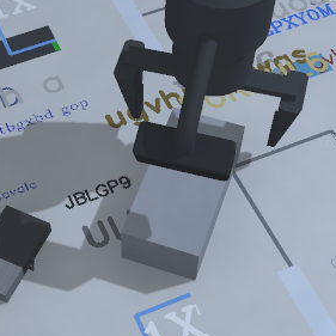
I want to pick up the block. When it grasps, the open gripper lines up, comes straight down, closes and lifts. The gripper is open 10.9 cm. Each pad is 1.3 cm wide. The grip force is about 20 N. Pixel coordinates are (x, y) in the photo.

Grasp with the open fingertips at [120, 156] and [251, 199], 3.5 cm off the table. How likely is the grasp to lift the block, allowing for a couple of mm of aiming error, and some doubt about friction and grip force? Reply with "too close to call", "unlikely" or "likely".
likely
